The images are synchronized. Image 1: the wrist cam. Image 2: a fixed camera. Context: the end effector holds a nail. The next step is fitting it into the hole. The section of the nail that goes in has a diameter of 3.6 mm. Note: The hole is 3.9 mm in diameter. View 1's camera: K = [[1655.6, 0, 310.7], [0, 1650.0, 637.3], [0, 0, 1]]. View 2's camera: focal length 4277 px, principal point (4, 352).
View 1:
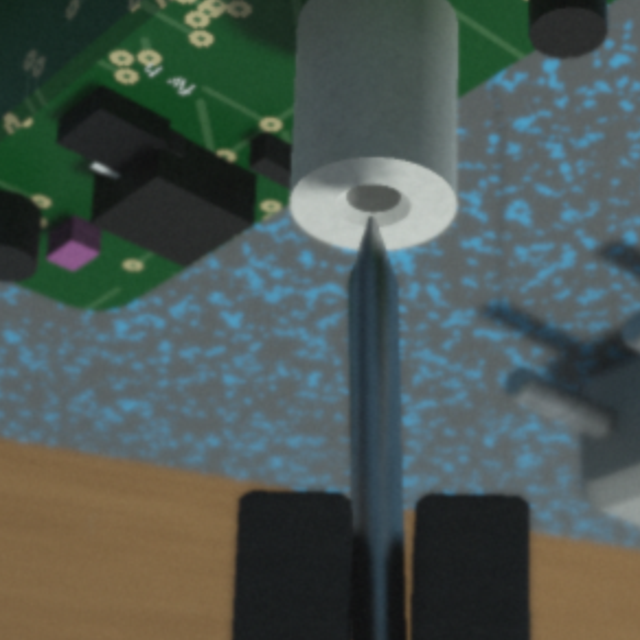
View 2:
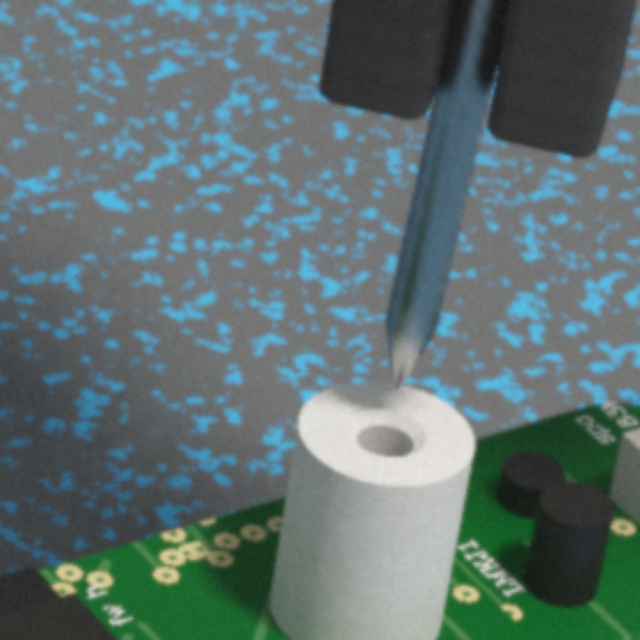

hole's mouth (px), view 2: (386, 433)

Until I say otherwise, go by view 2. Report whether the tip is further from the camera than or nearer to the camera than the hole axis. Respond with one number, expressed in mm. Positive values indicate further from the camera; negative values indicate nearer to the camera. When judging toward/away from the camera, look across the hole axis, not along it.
2

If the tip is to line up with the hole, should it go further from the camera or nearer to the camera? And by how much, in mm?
2 mm nearer
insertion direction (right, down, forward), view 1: [0.03, -0.95, 0.31]
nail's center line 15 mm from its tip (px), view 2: (438, 202)
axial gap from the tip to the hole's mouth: 2 mm
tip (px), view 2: (396, 387)
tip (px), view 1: (371, 218)
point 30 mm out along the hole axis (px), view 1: (363, 600)
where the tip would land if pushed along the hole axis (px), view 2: (391, 415)
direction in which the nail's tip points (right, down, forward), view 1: [-0.01, -0.95, 0.31]
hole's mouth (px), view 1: (373, 206)
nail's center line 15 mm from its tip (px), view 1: (375, 412)
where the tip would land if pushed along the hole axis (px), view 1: (372, 189)

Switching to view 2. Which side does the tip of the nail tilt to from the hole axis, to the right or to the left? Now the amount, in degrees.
2° left

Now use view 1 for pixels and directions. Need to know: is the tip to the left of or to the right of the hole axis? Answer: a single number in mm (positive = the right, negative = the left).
0

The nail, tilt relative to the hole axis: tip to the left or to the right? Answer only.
left

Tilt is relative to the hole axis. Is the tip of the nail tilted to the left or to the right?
The tip is tilted to the left.
